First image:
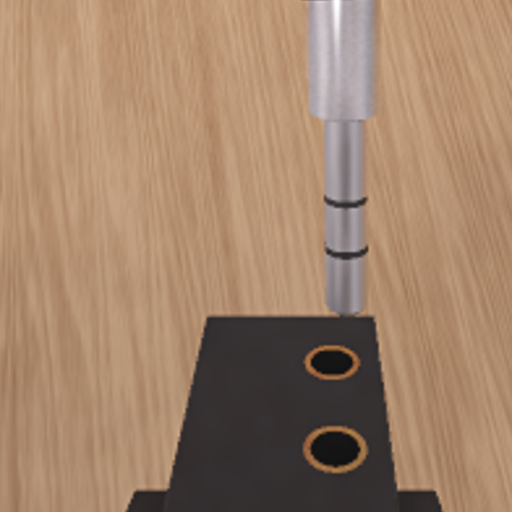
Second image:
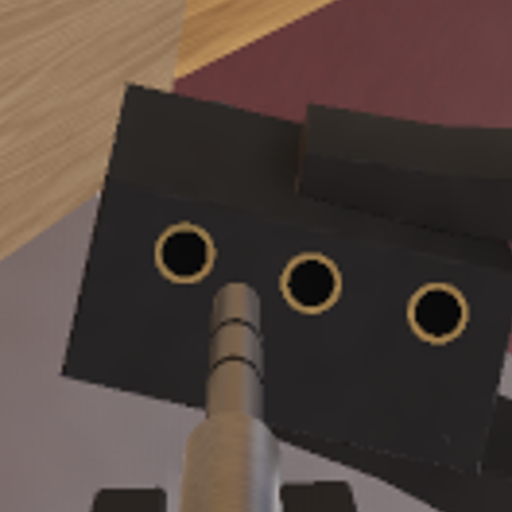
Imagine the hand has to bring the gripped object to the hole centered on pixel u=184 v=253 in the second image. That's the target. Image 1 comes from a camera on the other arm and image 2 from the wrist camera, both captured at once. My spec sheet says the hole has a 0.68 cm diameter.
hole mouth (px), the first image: (332, 362)
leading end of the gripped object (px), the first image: (346, 308)
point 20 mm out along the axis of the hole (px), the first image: (332, 240)
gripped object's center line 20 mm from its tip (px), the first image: (345, 176)
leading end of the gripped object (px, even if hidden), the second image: (236, 302)
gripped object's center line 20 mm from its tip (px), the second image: (234, 401)
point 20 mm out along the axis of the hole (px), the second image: (179, 336)
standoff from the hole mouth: 0.013 m
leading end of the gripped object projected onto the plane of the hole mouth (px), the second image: (236, 251)
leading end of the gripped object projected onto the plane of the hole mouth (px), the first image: (346, 392)
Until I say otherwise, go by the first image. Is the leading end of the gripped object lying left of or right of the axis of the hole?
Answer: right
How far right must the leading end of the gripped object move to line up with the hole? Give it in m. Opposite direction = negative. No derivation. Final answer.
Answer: -0.002
